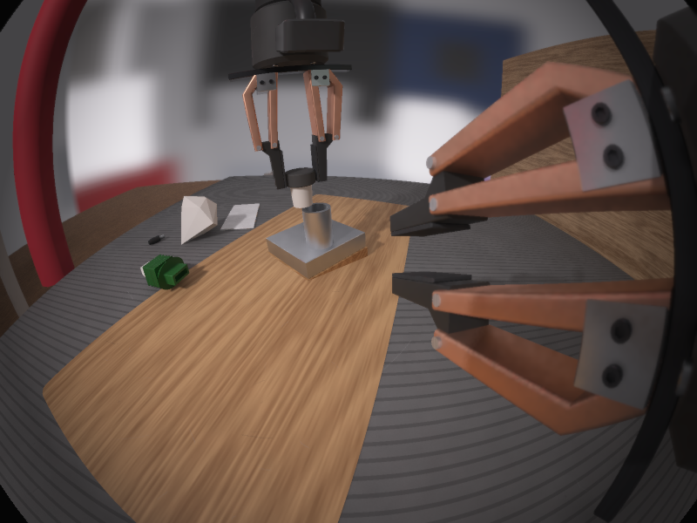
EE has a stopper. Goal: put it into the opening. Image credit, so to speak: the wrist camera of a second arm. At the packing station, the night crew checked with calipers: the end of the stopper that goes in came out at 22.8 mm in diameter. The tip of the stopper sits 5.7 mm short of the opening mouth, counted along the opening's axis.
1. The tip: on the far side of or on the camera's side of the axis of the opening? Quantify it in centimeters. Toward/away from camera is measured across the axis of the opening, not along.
Can't tell exactly from this view: somewhere between 0.70 cm to the camera's side and 0.60 cm to the far side. A closer look or another angle would help.
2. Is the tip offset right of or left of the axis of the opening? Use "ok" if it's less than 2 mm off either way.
Left
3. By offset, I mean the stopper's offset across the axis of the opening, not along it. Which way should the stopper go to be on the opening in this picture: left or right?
right
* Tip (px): (303, 204)
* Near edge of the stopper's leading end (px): (303, 207)
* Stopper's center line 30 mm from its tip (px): (300, 177)
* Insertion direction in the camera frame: [0.04, 0.84, 0.54]
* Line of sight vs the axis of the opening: 69 deg
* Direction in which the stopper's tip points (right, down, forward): [0.04, 0.84, 0.54]
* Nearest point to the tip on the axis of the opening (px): (315, 202)
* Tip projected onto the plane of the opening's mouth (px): (303, 209)
